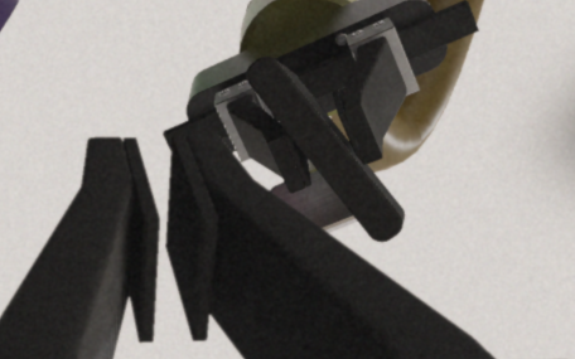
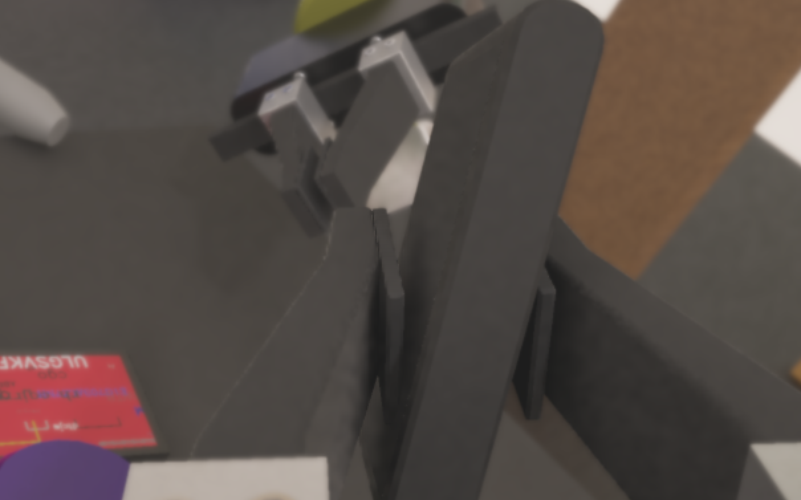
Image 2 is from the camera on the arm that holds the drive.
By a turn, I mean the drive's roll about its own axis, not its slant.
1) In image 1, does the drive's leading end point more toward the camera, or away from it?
Toward
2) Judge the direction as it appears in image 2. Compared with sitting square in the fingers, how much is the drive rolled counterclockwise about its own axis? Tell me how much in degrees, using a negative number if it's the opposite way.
-16
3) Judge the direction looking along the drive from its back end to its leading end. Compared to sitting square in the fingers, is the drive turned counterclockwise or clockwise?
Clockwise
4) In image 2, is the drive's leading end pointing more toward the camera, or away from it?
Away
